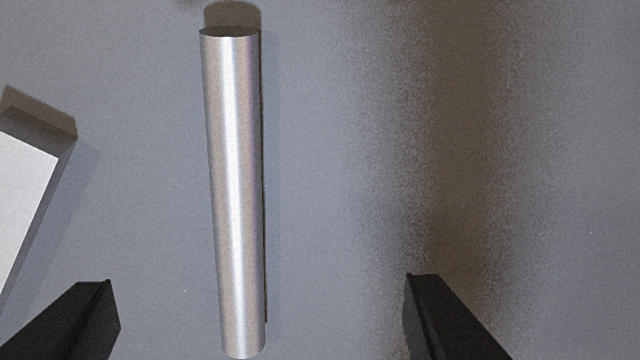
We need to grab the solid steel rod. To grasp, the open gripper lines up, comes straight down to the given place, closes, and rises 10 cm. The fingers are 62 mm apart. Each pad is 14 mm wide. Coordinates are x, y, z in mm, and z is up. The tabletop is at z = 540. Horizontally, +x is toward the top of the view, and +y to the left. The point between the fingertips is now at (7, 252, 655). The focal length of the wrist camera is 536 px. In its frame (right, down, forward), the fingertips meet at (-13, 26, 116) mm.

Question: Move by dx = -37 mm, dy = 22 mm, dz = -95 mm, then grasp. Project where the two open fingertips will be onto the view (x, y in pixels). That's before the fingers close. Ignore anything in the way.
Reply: (150, 222) and (303, 219)

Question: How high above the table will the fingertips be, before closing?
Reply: 19 mm

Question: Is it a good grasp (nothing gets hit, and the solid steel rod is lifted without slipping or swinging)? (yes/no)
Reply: no

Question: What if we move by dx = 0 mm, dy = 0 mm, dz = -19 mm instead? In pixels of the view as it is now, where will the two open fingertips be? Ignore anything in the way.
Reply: (140, 253) and (390, 248)

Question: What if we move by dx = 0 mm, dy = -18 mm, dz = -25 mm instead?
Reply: (216, 237) and (455, 233)

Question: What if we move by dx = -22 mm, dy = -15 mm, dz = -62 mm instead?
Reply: (227, 234) and (410, 230)

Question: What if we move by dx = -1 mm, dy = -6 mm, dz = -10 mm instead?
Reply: (157, 278) and (422, 272)

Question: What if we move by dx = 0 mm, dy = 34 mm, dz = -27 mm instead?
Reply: (13, 238) and (255, 234)
